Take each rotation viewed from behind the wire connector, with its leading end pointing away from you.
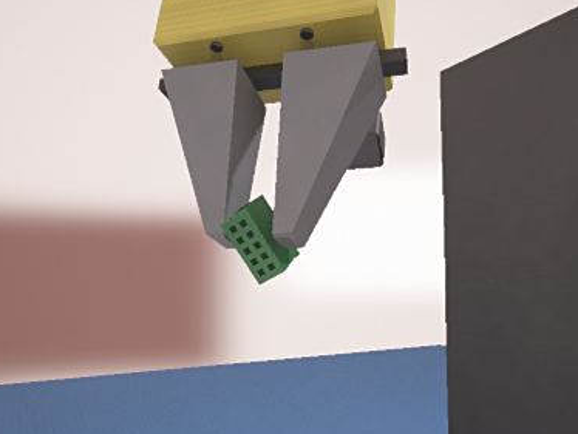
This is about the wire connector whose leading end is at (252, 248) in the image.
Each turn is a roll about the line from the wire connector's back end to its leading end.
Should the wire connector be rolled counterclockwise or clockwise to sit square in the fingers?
Counterclockwise
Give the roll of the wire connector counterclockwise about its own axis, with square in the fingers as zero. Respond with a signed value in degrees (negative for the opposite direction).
-28
